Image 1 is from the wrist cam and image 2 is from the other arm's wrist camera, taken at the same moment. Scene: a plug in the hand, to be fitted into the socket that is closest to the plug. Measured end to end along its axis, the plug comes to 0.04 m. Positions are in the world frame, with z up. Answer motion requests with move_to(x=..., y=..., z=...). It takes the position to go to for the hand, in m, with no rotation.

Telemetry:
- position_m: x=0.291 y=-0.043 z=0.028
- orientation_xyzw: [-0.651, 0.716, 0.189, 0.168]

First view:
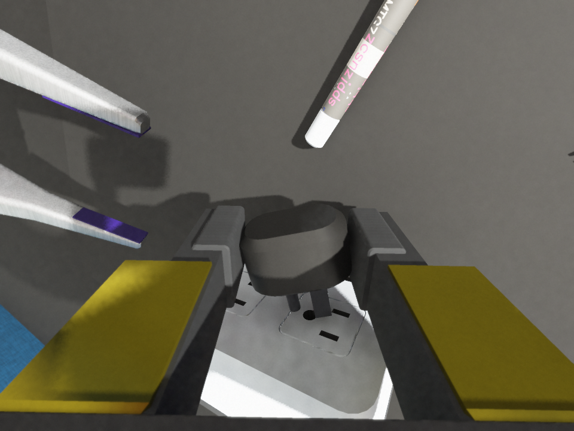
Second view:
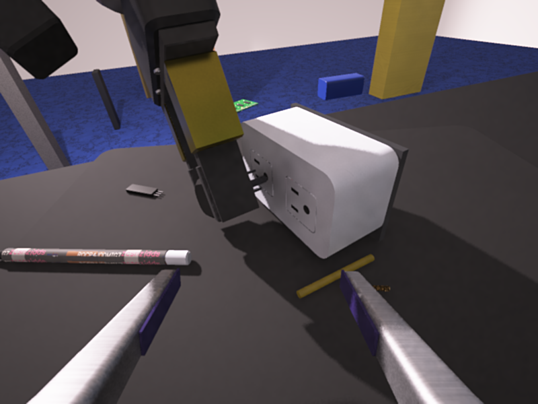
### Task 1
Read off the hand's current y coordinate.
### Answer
-0.043 m
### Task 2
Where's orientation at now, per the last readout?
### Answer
[-0.651, 0.716, 0.189, 0.168]
